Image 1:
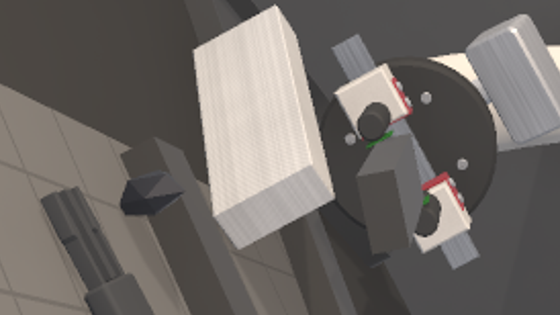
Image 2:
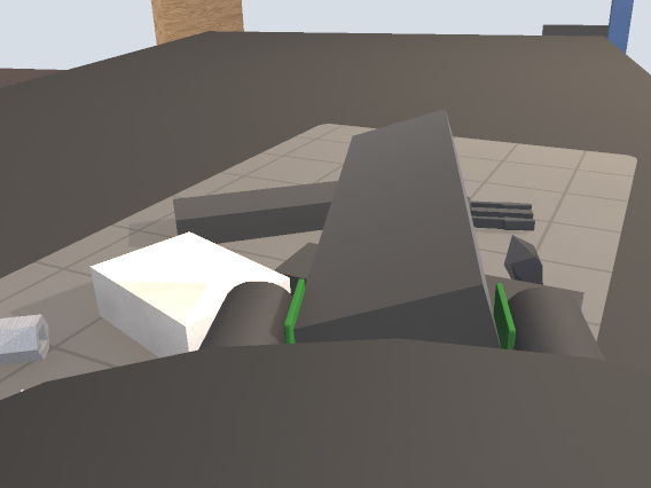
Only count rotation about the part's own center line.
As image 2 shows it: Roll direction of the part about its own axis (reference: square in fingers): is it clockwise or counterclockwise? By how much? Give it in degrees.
Counterclockwise, 17.1°

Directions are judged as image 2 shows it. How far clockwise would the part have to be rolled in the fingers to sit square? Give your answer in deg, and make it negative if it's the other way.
17.1
